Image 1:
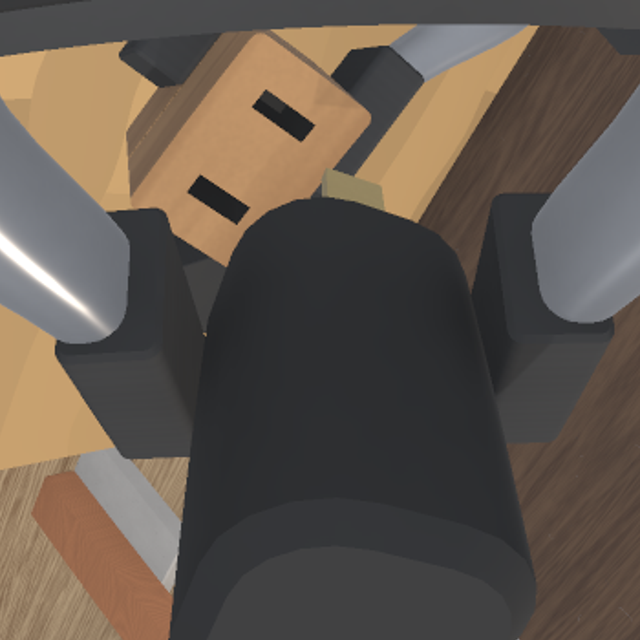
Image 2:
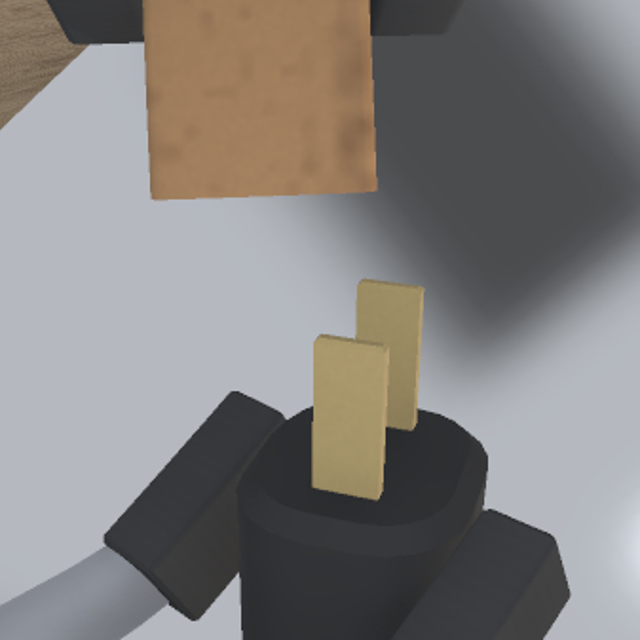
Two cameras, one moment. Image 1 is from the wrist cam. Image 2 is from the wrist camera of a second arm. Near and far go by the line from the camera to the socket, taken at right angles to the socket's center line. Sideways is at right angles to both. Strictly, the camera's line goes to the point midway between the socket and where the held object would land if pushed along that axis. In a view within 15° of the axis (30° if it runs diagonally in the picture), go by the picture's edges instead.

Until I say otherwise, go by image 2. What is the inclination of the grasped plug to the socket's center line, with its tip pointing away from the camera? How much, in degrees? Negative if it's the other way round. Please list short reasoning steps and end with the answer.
Tip at x=372, y=310
30 mm back along its center line: x=362, y=566
If it were straight, that would be at x=378, y=604
The difference has a component of 31.3 px further from the camera
At about 4.42 px/mm, that's 31.3 / 4.42 = 7.1 mm
Its tail end leans asin(7.1 / 30) = 14° that way, so its tip points nearer to the camera
Answer: -14
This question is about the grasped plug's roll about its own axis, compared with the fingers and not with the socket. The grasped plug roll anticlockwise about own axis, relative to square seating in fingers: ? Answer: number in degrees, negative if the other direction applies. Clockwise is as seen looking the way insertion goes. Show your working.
Across its tip, its midline runs from x=339, y=305 to x=406, y=315
Square in the fingers, that would run from x=345, y=300 to x=400, y=320
So it's rolled about 23° clockwise
Answer: -23
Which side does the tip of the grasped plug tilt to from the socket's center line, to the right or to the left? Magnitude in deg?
Right, 3°
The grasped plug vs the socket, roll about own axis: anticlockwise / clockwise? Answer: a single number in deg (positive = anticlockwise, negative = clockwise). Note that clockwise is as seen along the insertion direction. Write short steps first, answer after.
Across its tip, its midline runs from x=339, y=305 to x=406, y=315
Matched to the socket, that would run from x=337, y=310 to x=407, y=310
So it's rolled about 20° anticlockwise
Answer: 20
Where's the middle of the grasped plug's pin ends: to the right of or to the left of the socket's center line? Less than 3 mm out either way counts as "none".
Right
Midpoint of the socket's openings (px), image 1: x=250, y=158
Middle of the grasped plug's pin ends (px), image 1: x=330, y=228
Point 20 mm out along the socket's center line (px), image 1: x=277, y=211
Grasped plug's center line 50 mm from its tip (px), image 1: x=344, y=577
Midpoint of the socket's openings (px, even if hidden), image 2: x=269, y=183
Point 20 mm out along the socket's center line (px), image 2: x=278, y=399
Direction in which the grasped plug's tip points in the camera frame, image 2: [0.00, -0.97, -0.26]
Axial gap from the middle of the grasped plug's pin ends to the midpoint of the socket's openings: 11.9 mm
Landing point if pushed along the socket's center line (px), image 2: x=368, y=179
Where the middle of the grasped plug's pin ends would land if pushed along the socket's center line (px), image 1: x=310, y=196
